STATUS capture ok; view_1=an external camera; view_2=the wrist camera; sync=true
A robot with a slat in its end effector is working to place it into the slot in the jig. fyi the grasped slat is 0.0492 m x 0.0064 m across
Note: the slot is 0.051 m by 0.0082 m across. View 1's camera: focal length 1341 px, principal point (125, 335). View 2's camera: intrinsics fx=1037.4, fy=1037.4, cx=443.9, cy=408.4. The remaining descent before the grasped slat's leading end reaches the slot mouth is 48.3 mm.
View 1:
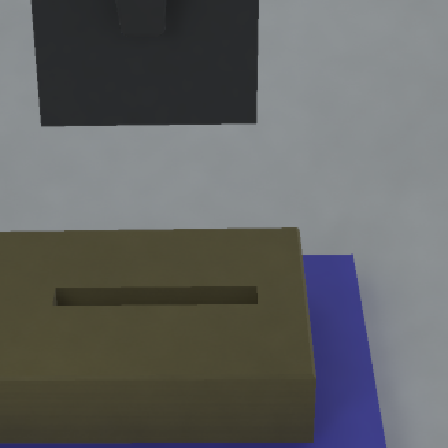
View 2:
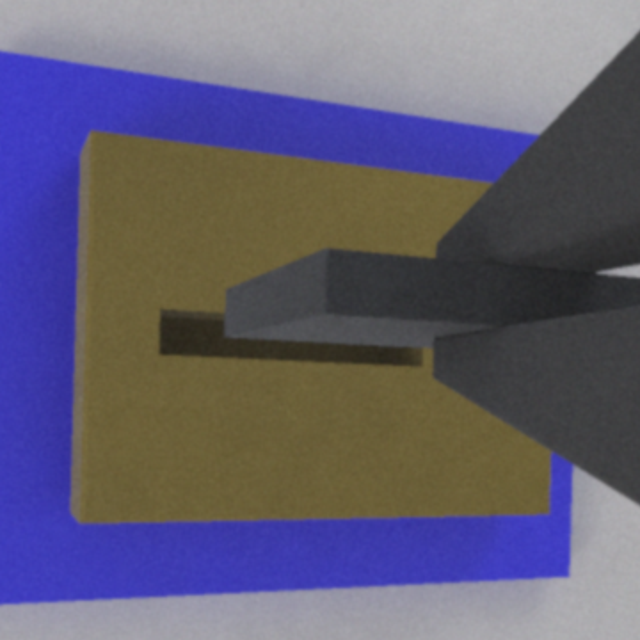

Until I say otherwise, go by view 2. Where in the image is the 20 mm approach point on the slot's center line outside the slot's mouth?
(332, 333)
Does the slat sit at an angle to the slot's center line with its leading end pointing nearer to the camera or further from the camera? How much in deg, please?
0°
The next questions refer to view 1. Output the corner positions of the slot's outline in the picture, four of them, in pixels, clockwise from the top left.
(55, 288), (256, 286), (257, 303), (52, 305)
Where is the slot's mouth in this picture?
(155, 295)
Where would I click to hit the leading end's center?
(148, 119)
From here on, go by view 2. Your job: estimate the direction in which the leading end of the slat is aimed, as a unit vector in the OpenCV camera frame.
[-0.41, -0.01, 0.91]
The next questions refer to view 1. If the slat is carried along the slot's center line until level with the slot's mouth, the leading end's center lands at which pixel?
(155, 295)
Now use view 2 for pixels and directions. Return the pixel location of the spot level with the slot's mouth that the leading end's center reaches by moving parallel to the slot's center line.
(298, 339)
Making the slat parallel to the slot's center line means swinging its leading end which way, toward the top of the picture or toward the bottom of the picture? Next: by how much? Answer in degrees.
0°
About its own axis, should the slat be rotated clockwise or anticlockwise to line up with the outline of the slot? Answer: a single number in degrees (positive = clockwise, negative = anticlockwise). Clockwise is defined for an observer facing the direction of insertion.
0
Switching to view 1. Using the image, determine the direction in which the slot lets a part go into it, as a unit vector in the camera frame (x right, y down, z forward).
[0.04, 0.82, 0.57]
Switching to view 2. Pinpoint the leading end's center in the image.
(394, 324)
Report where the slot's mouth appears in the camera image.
(298, 339)
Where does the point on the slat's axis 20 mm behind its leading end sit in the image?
(451, 314)
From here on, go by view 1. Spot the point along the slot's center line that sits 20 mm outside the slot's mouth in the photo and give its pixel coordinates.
(152, 226)
